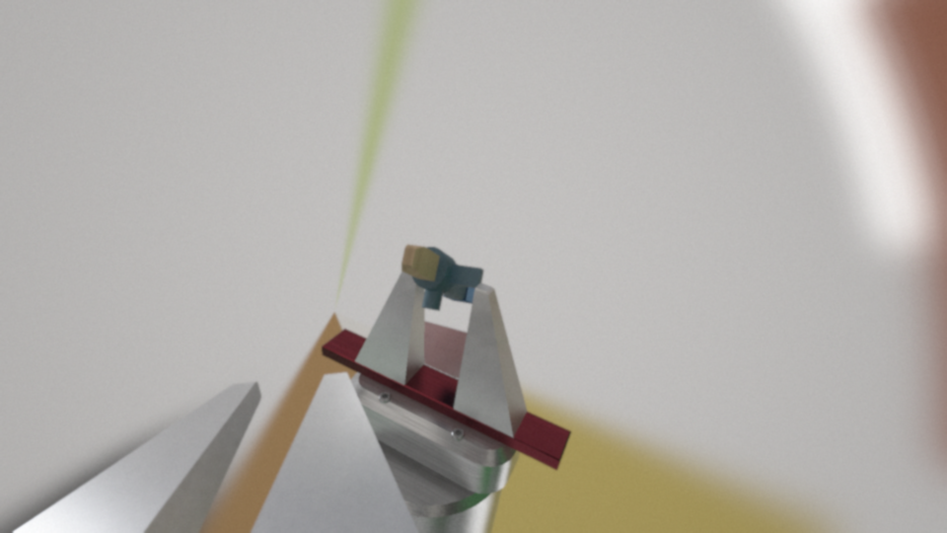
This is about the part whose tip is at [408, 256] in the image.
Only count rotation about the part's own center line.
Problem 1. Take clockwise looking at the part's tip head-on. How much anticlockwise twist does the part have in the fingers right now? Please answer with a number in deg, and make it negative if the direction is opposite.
11
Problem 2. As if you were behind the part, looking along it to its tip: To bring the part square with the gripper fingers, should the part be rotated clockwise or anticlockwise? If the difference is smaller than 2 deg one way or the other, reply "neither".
Anticlockwise
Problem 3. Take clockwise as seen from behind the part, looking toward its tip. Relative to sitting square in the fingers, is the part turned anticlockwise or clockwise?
Clockwise
